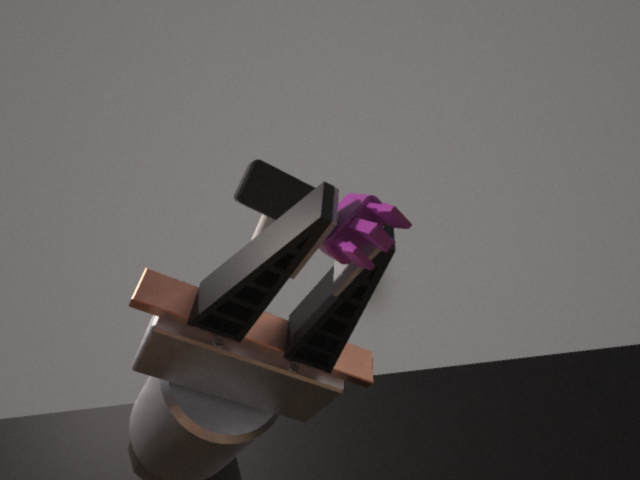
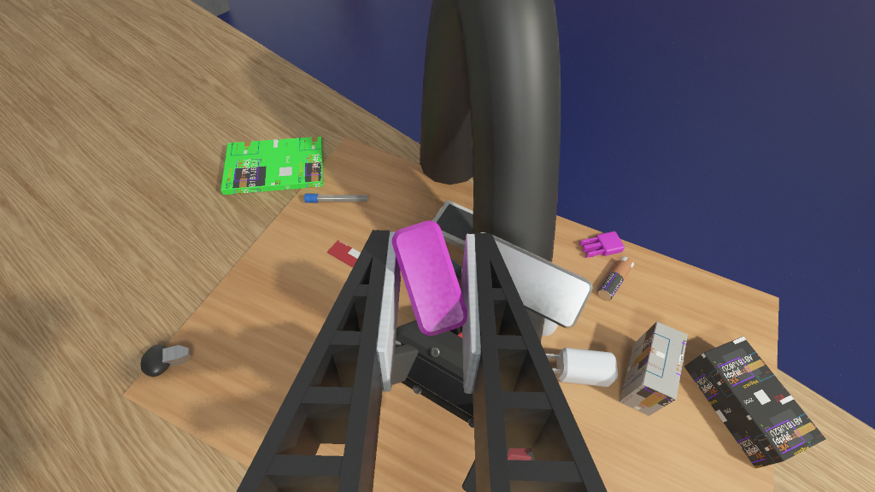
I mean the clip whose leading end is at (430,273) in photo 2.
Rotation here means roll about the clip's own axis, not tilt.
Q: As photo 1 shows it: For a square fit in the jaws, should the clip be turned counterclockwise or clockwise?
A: counterclockwise
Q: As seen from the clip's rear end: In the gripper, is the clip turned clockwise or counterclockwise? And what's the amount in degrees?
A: 19.5 degrees counterclockwise
